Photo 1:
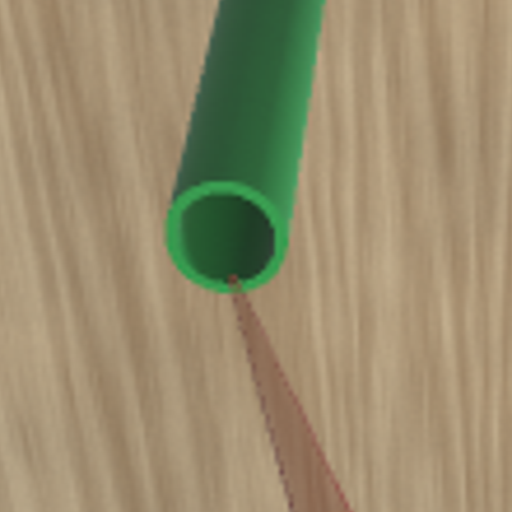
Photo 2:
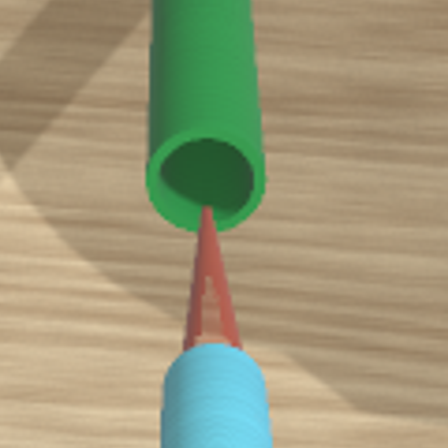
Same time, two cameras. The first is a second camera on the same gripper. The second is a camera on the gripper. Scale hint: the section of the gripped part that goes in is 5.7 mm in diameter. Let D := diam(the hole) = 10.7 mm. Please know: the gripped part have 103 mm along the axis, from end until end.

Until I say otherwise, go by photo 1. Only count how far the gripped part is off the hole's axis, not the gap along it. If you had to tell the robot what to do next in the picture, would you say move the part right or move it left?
I'd say move it left.

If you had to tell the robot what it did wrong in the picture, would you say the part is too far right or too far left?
I'd say it's too far right.

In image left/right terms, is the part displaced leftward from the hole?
No

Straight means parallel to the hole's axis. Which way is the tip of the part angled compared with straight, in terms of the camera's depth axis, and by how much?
Away from the camera, 6°

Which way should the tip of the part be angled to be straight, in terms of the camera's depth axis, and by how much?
Toward the camera, 6°

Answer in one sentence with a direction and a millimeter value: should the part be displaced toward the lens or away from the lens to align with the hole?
It should be displaced 0.7 mm away from the lens.

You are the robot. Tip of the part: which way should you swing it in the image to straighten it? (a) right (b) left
a

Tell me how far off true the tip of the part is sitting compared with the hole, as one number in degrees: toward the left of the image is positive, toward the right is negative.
14°

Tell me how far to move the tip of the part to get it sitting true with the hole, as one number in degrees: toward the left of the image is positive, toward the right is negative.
-14°
